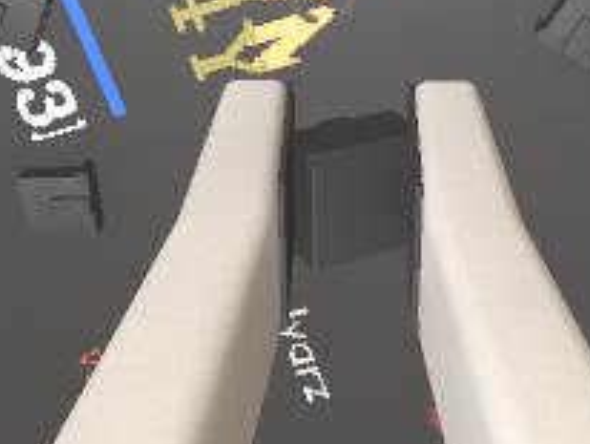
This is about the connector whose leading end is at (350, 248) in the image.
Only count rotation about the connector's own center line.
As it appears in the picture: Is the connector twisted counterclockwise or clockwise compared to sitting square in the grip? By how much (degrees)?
29° counterclockwise
